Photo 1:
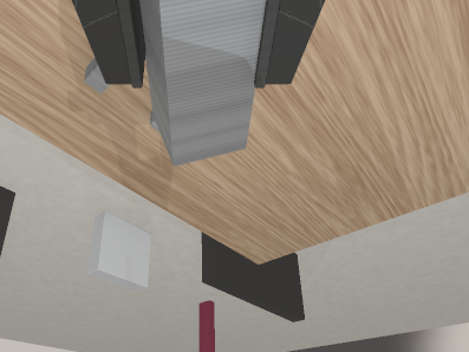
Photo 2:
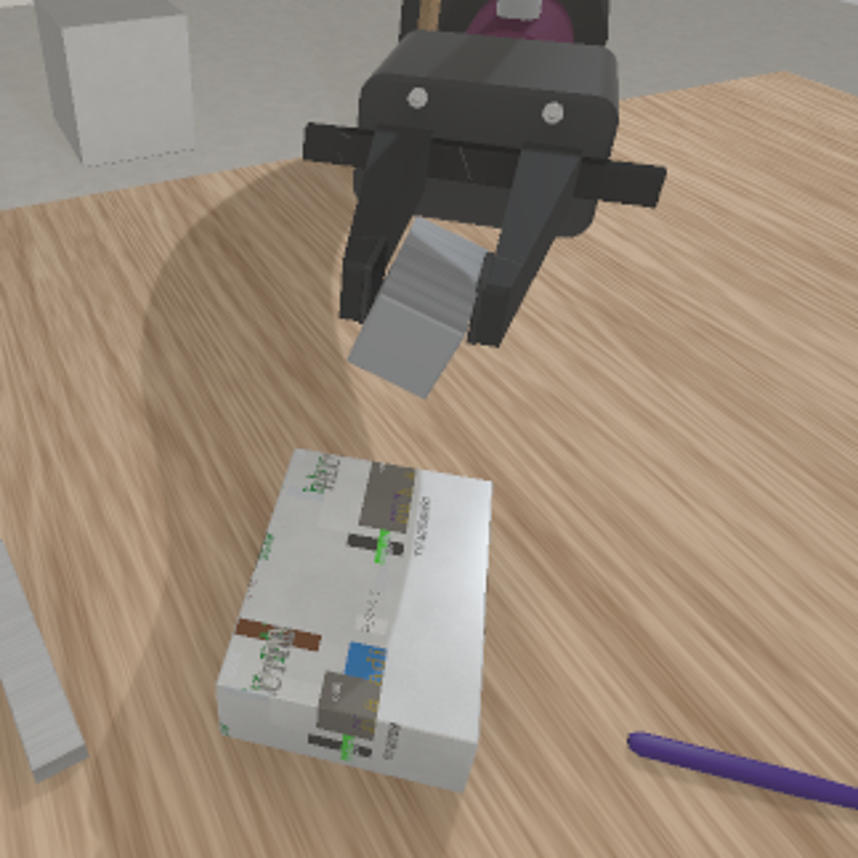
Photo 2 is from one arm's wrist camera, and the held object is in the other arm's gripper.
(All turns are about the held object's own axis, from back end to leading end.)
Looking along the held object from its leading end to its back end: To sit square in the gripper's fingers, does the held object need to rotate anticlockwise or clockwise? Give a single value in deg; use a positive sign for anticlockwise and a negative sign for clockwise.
18.4
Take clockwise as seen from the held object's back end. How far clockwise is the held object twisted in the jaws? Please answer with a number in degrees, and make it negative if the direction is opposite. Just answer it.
-18.4
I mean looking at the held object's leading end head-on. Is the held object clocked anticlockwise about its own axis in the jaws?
No
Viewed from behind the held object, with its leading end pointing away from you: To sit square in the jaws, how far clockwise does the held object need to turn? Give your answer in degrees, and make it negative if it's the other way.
18.4
